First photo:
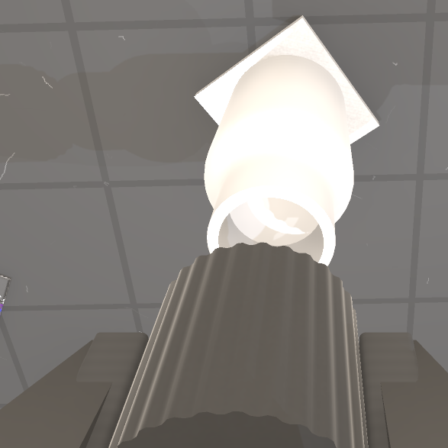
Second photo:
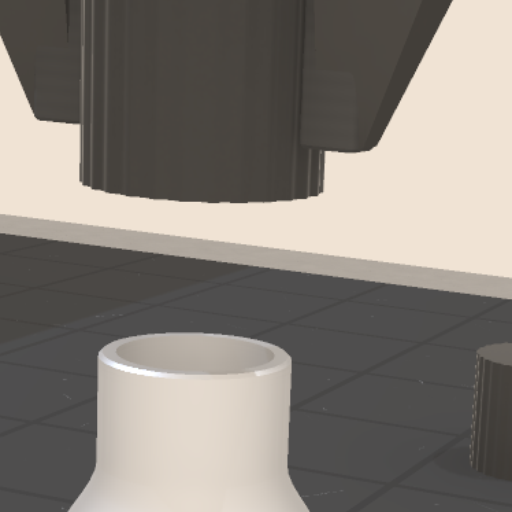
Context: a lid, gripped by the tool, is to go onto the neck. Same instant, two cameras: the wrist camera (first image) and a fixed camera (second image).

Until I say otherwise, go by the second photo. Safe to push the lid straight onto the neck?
Yes. It's lined up and straight, so slide it straight on.
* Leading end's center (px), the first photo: (259,322)
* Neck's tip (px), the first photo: (271,243)
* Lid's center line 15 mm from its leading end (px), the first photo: (250,394)
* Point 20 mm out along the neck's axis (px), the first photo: (262,309)
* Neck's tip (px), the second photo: (195,352)
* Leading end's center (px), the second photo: (202,185)
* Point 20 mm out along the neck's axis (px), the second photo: (199,208)
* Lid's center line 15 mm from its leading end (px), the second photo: (205,72)
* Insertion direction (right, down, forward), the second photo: [-0.06, 0.97, 0.23]
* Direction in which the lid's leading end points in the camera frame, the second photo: [-0.06, 0.97, 0.24]
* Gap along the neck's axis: 23.2 mm
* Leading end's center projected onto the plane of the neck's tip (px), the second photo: (197,352)
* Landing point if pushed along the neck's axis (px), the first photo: (269,244)

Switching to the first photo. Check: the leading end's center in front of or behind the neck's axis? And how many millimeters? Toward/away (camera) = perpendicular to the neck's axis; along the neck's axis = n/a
0.2 mm behind
